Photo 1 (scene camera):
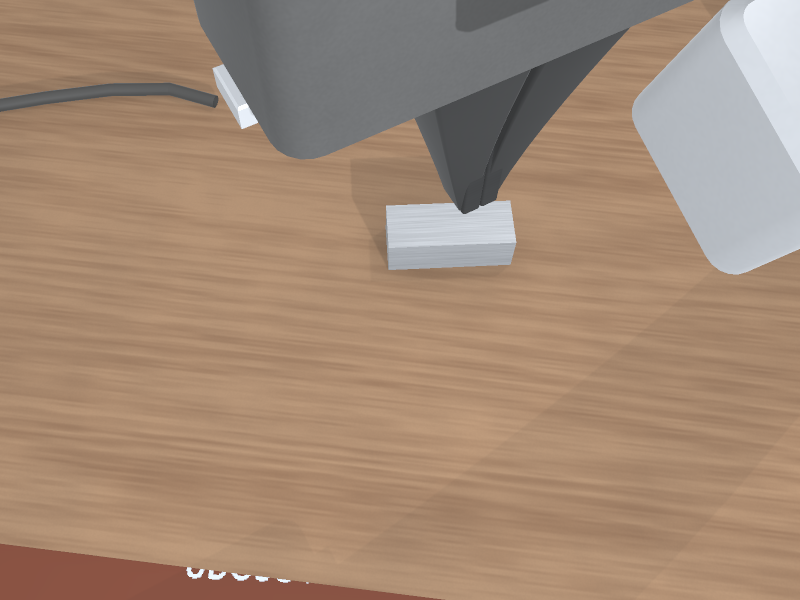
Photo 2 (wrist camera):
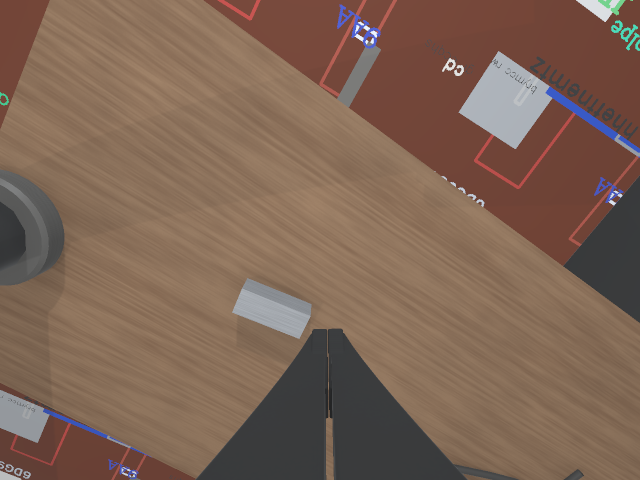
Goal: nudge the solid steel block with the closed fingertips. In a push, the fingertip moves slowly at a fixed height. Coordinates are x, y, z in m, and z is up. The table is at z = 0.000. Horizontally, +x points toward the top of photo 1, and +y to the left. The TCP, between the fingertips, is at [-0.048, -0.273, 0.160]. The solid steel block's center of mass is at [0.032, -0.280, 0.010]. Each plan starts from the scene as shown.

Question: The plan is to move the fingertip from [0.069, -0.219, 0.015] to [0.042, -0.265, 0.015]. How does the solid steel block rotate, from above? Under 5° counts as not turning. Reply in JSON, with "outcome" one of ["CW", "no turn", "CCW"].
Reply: {"outcome": "CCW"}

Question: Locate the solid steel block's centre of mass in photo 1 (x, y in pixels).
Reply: [448, 235]

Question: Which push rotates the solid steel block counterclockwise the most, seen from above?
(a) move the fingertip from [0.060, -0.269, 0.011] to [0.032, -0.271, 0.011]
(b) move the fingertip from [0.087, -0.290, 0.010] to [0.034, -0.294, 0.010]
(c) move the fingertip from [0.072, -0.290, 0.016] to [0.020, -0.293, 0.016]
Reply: (a)

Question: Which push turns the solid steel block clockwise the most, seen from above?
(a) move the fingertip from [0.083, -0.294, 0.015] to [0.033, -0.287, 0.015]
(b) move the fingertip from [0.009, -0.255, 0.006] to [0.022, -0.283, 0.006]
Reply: (a)

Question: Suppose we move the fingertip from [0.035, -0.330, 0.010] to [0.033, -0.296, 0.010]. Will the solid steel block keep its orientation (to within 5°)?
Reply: Yes.

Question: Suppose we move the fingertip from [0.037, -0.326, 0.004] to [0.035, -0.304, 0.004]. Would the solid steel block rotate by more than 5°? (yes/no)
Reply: no

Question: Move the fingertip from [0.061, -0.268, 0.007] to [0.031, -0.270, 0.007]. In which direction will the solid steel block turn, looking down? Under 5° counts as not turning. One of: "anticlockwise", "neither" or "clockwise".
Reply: anticlockwise

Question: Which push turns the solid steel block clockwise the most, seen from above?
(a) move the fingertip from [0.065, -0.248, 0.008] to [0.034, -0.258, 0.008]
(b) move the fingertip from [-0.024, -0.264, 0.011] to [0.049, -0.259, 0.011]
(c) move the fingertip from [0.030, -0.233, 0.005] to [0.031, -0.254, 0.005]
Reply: (b)

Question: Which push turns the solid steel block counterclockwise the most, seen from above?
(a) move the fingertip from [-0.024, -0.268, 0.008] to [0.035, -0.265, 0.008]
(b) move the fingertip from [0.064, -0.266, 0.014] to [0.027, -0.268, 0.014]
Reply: (b)

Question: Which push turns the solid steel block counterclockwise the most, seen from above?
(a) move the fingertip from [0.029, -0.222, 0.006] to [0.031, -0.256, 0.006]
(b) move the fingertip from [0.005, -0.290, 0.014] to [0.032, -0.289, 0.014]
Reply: (b)
